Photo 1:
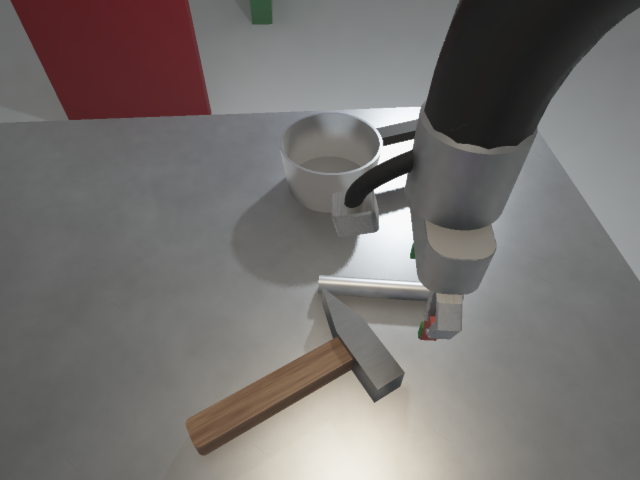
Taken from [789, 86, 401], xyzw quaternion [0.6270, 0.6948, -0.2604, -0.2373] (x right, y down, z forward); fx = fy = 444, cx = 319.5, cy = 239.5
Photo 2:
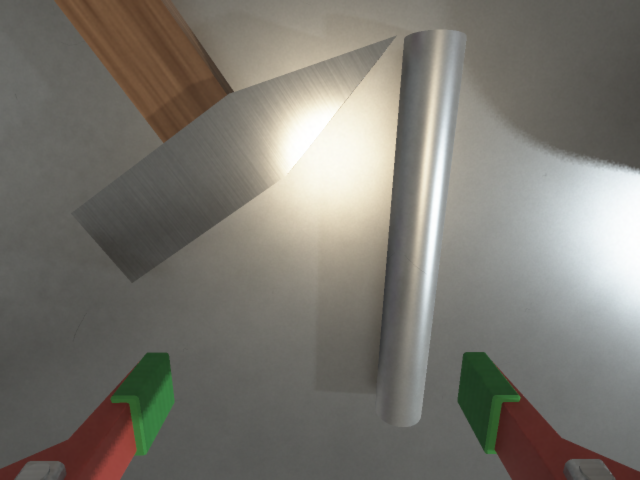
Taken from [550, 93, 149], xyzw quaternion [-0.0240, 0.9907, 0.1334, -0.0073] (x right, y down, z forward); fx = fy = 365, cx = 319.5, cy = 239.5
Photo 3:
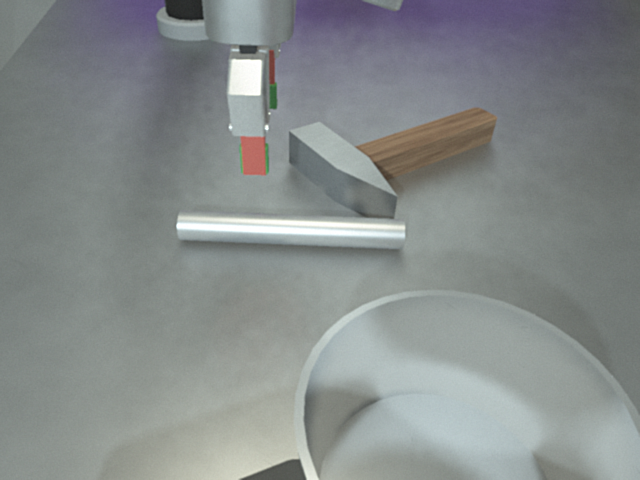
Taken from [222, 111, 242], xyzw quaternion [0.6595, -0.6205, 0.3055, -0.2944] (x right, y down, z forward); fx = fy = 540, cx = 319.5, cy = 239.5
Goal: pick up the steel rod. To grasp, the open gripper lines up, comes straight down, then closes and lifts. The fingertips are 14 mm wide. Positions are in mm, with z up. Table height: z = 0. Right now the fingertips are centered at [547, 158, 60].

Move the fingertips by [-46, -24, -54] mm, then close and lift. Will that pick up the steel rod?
Yes.

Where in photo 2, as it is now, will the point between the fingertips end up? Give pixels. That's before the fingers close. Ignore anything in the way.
[430, 247]

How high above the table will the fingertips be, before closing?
5 mm
